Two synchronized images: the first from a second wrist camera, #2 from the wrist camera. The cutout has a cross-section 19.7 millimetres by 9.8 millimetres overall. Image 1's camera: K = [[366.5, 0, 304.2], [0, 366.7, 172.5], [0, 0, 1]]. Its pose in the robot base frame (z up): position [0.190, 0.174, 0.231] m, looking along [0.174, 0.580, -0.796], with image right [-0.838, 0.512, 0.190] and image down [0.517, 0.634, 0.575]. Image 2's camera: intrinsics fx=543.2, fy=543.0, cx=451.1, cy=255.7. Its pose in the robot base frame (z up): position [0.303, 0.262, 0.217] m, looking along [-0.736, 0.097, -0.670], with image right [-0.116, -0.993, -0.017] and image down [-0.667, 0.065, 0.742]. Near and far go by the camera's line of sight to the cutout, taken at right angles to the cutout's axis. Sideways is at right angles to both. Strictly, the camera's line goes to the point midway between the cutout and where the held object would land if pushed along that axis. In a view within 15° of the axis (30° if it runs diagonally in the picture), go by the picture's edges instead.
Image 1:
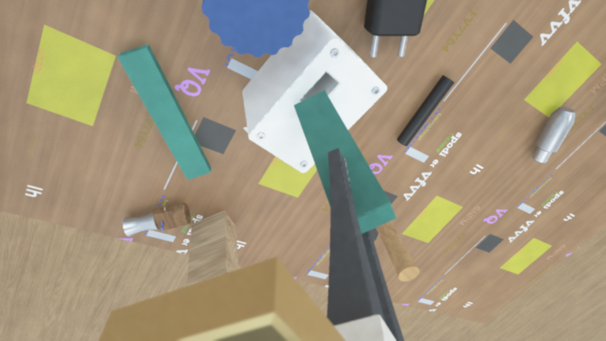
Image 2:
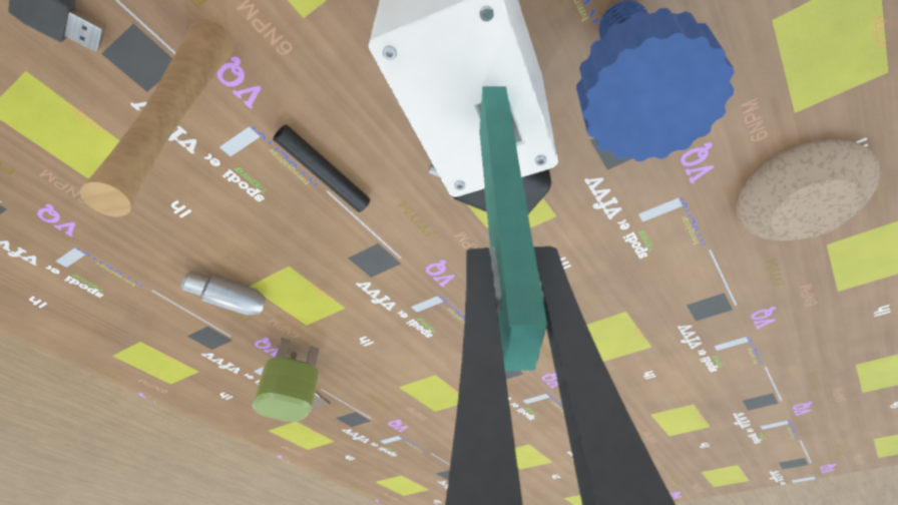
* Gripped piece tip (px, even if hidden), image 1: [311, 103]
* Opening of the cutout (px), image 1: [319, 92]
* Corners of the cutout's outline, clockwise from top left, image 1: [326, 72], [339, 83], [313, 111], [300, 101]
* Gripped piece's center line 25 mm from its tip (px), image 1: [321, 124]
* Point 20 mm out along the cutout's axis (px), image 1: [329, 109]
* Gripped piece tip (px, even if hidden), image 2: [492, 109]
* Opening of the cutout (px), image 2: [500, 124]
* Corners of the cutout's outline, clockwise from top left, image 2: [476, 106], [504, 96], [522, 142], [496, 150]
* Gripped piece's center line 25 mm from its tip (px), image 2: [498, 155]
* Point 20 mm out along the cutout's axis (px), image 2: [503, 161]
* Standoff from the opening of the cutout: 0.3 mm
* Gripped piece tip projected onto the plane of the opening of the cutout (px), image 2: [492, 108]
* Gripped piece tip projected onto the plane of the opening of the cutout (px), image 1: [311, 103]

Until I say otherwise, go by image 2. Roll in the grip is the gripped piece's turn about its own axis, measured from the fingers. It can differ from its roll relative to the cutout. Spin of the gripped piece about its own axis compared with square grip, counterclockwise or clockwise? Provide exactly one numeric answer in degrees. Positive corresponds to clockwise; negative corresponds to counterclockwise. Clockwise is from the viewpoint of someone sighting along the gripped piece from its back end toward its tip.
+2

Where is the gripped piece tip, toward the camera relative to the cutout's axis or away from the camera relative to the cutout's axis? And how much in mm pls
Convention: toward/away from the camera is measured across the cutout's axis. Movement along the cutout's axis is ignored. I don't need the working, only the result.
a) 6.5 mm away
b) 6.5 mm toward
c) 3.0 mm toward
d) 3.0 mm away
b

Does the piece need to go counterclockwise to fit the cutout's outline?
Yes

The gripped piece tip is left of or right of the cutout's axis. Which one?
Left

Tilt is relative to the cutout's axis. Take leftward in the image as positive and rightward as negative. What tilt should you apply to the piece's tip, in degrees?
-2°

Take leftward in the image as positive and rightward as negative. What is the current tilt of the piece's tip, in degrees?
2°
